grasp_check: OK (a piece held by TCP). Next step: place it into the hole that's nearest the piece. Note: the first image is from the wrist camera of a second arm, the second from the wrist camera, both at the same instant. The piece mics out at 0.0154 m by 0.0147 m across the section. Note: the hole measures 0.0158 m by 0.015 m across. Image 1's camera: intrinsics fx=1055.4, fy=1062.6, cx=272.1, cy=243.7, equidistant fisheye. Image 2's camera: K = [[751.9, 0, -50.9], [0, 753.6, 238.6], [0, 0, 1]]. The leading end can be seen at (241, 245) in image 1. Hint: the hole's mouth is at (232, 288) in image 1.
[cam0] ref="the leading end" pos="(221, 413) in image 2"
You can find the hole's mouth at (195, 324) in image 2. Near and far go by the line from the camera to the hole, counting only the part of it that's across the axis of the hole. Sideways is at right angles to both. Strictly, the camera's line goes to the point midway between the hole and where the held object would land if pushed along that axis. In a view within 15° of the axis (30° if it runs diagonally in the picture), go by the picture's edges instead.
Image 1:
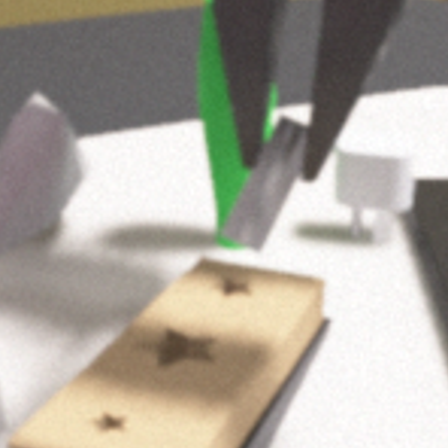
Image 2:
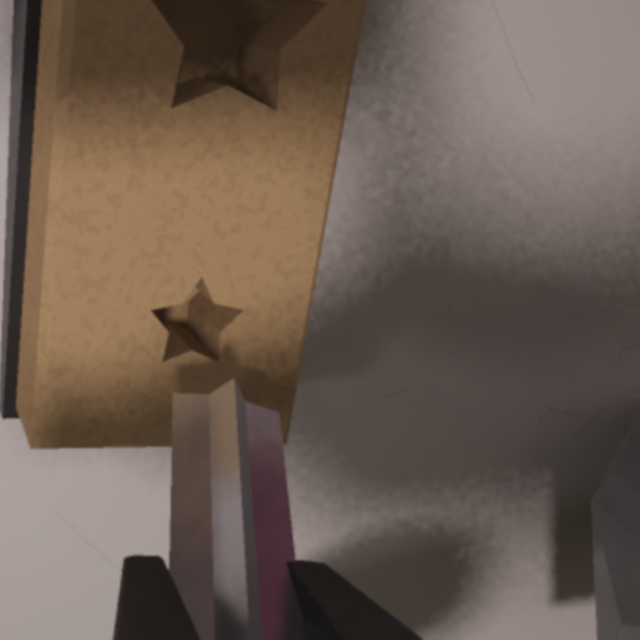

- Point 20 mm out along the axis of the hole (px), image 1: (234, 230)
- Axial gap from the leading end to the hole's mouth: 11 mm
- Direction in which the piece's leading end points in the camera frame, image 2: [0.24, -0.61, 0.75]
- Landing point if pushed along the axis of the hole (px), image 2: (192, 378)
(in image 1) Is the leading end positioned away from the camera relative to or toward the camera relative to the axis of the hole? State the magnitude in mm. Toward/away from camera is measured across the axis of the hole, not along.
Away, 9 mm
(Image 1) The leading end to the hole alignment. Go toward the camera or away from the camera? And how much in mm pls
Toward, 9 mm
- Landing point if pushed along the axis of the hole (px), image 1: (240, 277)
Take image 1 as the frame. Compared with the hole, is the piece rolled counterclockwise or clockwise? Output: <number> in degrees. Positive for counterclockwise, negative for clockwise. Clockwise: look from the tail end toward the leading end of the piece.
0
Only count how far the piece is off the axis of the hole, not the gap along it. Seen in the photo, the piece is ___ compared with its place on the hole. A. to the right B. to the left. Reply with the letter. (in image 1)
A
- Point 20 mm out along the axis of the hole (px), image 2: (252, 381)
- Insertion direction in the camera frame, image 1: [-0.05, 0.93, 0.36]
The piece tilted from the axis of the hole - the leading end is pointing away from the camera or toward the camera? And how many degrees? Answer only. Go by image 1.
Toward, 17°
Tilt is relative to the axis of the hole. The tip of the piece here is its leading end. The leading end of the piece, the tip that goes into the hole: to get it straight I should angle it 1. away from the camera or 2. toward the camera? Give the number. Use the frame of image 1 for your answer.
1
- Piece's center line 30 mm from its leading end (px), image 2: (229, 605)
